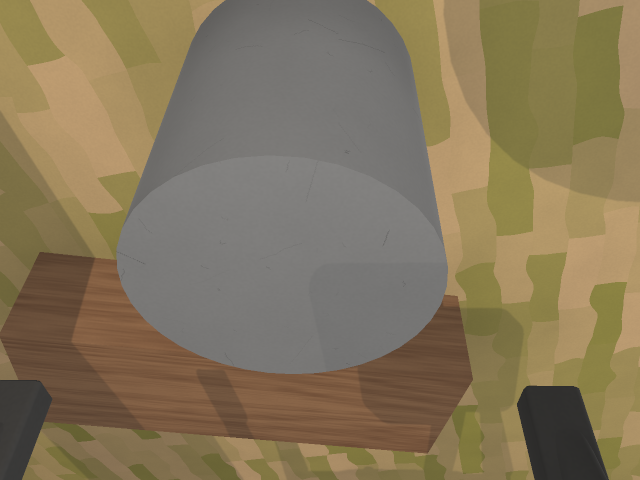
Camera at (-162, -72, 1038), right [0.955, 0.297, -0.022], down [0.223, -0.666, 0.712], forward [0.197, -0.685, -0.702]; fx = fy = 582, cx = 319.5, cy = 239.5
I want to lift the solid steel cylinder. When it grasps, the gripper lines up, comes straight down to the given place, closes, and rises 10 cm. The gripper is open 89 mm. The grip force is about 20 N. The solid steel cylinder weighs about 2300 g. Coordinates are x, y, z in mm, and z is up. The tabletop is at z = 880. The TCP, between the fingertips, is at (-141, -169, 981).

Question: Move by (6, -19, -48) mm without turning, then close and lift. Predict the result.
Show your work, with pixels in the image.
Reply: Open fingertips: (133, 269) and (462, 271)
Their height above the table: 53 mm
Way in: clear.
The fingers overlap it by 24 mm from their tips.
They meet a corner or a slope.
That's too steep for friction to hold.
Answer: It slips out of the fingers as they lift.

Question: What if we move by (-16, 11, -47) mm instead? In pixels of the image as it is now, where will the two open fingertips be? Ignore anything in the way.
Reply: (43, 170) and (435, 171)
